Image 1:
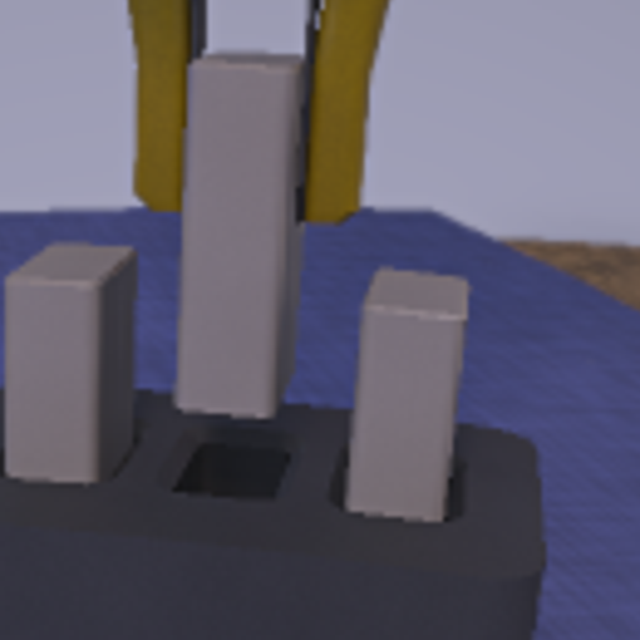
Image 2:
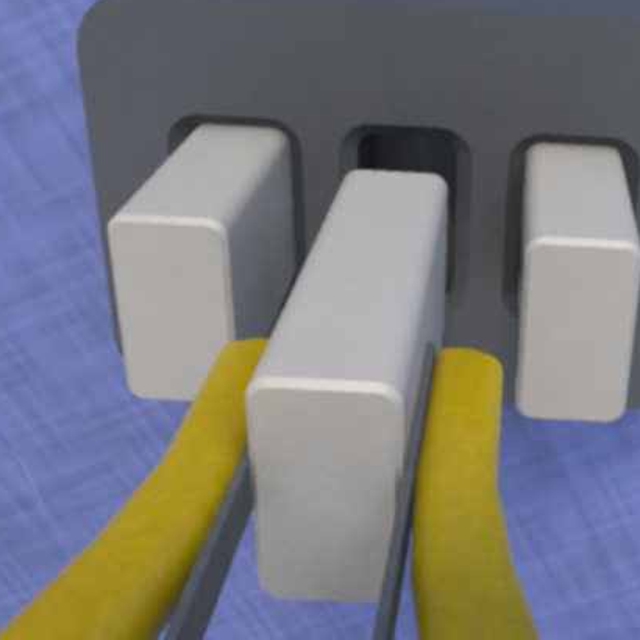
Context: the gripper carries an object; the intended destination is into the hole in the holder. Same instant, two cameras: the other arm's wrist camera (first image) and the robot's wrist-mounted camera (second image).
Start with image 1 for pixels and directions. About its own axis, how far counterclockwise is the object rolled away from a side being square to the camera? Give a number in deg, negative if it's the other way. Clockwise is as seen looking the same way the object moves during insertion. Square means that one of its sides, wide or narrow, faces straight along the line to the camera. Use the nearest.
-8
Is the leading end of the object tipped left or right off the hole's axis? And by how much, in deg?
0°
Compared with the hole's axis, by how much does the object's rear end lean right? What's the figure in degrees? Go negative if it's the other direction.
0
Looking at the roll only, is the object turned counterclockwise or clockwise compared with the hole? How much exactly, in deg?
0°
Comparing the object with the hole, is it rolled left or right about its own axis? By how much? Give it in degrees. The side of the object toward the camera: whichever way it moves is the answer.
0°
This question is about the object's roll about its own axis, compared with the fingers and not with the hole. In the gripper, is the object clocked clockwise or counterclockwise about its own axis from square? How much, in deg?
0°
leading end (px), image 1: (237, 392)
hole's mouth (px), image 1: (233, 460)
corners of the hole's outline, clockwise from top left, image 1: (200, 427), (294, 437), (270, 496), (166, 485)
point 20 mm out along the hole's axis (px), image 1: (241, 310)
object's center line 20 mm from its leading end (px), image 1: (245, 238)
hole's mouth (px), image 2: (405, 224)
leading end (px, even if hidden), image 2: (395, 256)
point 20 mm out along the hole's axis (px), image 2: (382, 303)
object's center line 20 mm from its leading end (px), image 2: (369, 347)
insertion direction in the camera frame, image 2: [0.00, -0.40, 0.92]
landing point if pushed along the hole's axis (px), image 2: (405, 223)
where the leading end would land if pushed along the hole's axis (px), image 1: (233, 460)
